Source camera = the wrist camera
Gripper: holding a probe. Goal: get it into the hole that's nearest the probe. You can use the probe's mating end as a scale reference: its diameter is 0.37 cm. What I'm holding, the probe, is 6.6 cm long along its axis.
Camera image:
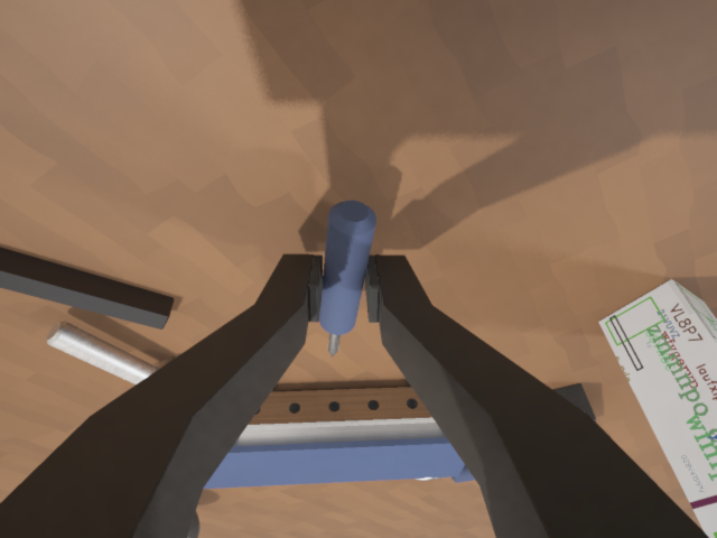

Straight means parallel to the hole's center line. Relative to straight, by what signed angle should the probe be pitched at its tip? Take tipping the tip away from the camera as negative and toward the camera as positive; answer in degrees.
+4°
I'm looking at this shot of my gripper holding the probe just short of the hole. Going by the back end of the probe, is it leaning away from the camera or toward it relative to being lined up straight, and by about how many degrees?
Toward the camera, 4°
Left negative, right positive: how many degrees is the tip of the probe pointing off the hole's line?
-4°
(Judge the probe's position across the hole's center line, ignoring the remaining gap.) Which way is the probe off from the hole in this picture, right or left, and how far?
Left, 1 mm
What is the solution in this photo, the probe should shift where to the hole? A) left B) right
B
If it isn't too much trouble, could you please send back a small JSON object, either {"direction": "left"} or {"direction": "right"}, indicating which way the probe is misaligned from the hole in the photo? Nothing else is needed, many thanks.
{"direction": "left"}
